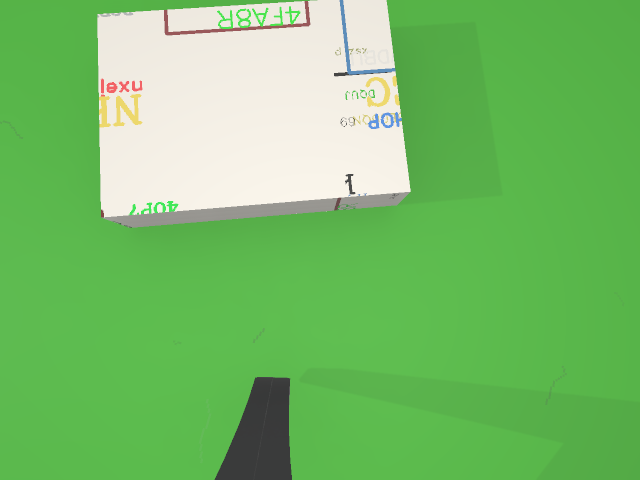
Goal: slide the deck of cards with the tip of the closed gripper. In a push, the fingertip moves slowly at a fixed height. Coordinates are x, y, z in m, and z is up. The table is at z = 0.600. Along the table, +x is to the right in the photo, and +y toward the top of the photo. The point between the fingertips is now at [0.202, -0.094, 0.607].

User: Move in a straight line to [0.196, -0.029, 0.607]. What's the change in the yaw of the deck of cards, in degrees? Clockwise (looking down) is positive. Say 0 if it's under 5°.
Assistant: 0

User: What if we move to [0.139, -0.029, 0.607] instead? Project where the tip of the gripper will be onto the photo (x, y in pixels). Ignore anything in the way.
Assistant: [80, 173]

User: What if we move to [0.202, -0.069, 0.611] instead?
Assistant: [273, 297]
